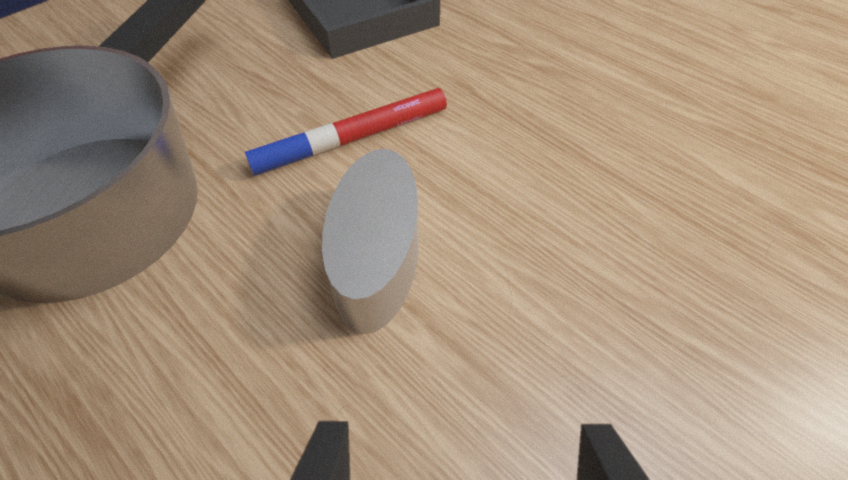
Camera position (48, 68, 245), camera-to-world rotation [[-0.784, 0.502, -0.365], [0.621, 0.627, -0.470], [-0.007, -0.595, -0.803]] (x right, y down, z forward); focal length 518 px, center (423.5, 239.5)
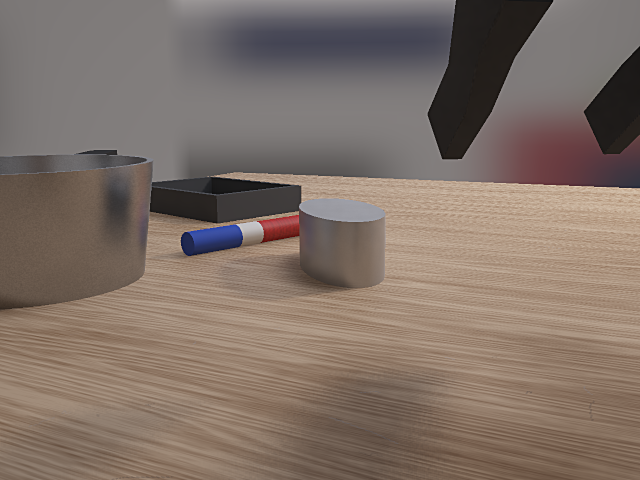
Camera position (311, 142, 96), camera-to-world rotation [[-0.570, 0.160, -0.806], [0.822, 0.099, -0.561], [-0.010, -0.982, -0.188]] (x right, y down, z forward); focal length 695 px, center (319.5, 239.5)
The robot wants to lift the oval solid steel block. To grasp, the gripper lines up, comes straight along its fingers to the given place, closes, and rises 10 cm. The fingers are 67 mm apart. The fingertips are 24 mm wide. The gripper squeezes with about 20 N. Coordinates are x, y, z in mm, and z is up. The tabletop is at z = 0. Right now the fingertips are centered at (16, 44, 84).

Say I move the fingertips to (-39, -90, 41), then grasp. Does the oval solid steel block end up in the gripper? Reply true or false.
true

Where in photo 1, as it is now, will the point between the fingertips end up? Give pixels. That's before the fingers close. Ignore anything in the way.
(368, 199)
